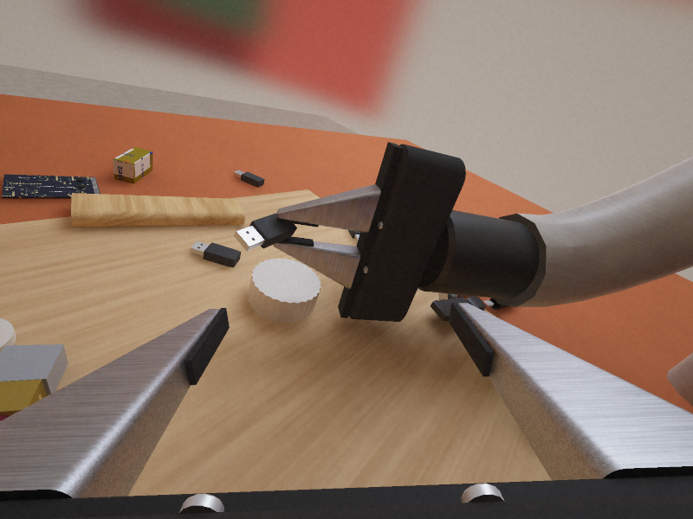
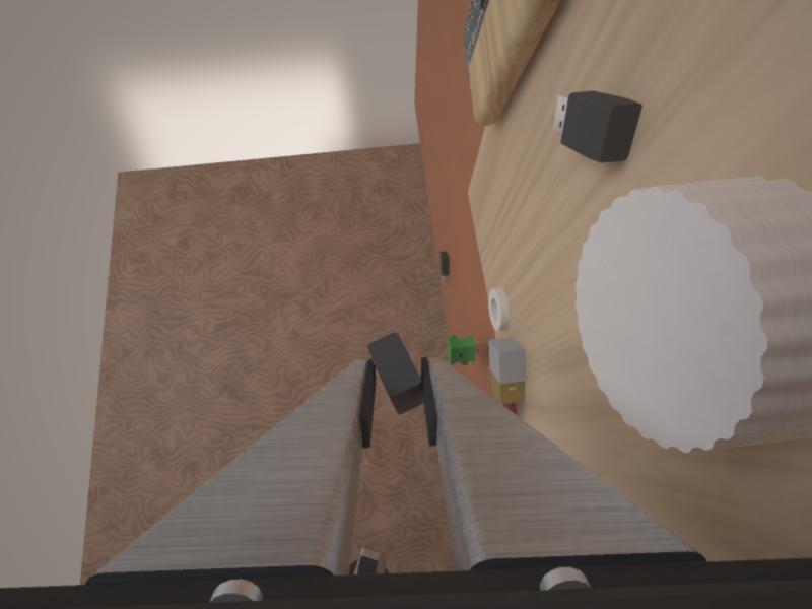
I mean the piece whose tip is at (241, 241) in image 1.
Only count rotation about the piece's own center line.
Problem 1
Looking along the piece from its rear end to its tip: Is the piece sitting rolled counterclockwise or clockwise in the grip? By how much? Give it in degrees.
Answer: 24° counterclockwise

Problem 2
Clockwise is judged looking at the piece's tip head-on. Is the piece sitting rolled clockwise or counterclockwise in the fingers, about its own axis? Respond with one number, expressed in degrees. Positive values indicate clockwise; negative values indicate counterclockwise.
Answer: 24
